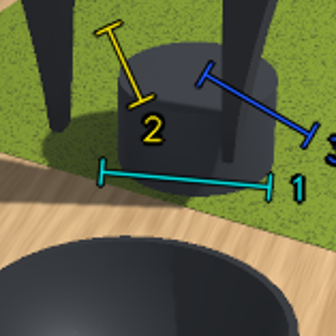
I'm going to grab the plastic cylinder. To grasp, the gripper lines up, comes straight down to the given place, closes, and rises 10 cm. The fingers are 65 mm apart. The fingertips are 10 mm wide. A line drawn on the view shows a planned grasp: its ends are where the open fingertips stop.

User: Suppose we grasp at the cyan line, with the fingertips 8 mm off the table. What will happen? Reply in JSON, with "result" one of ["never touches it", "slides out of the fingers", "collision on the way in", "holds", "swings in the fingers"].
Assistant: {"result": "slides out of the fingers"}
